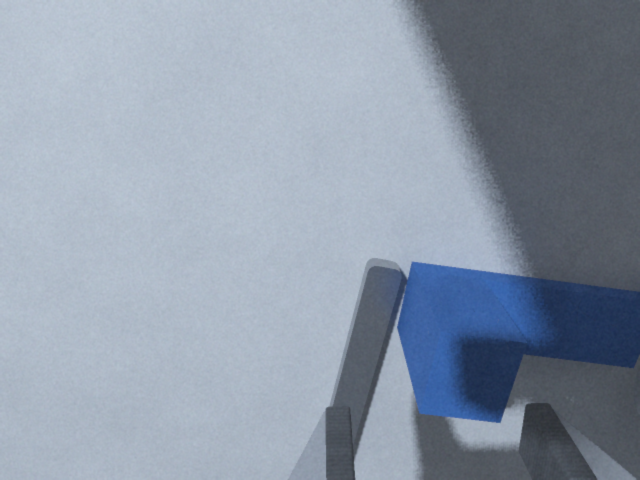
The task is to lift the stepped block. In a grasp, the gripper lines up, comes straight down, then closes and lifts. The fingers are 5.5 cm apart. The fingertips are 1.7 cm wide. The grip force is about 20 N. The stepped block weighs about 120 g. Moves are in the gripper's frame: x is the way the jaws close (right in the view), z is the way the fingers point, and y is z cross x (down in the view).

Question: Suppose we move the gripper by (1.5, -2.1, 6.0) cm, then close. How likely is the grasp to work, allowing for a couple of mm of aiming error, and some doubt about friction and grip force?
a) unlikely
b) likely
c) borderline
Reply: a

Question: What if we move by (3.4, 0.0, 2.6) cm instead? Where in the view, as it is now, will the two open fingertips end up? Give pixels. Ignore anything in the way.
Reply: (438, 378) and (587, 376)

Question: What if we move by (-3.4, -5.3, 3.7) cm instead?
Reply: (249, 239) and (403, 235)

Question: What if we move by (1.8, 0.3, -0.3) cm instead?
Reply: (408, 444) and (582, 442)

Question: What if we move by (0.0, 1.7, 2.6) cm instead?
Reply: (347, 418) and (491, 416)
